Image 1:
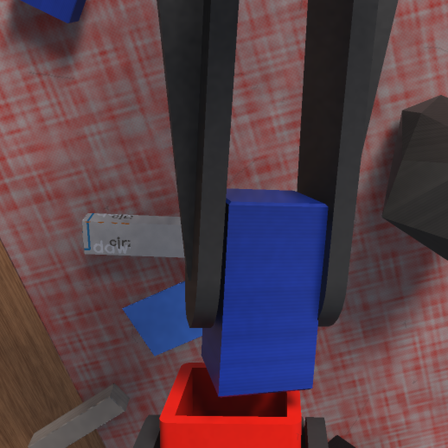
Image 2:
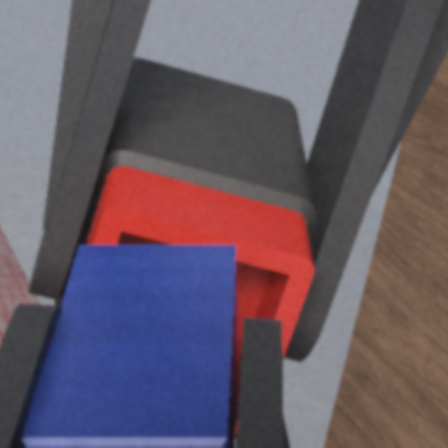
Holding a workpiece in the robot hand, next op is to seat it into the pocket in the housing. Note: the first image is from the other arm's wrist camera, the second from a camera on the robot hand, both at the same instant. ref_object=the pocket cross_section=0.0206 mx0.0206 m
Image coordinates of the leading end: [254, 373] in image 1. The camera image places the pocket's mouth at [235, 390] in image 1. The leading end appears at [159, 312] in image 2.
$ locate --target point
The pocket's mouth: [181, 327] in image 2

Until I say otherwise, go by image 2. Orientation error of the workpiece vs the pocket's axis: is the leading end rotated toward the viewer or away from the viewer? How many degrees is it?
away, 0.9°
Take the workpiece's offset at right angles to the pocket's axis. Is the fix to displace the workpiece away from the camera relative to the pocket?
Yes
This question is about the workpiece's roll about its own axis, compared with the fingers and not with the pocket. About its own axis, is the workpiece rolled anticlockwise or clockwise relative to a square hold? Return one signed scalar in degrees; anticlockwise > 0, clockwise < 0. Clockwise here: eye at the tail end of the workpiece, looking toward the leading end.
3.5
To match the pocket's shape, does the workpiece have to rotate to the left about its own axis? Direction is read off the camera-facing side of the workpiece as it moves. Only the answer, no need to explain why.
no
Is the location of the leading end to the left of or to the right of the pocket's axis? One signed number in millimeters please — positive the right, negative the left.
-3
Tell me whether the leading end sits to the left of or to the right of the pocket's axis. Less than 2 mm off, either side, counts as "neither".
left
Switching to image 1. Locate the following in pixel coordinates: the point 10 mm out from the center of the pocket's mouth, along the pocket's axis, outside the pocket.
[235, 343]
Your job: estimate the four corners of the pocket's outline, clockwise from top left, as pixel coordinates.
[192, 367], [286, 368], [287, 417], [174, 415]
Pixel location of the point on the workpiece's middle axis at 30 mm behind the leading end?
[264, 218]
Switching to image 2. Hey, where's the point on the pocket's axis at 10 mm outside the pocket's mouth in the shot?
[179, 379]
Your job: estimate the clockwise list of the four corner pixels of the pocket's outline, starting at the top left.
[120, 230], [290, 274], [238, 419], [73, 380]
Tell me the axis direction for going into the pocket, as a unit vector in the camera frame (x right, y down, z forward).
[-0.05, -0.28, 0.96]
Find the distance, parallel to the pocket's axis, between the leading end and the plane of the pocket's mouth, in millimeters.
6 mm
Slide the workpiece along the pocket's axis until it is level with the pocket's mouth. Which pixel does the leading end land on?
[161, 283]
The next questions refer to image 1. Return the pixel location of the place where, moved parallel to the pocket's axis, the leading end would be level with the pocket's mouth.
[253, 402]
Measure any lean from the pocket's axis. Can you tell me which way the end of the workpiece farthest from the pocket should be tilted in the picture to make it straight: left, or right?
Left
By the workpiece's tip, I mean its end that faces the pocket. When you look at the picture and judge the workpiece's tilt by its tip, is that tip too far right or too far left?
The tip is too far left.
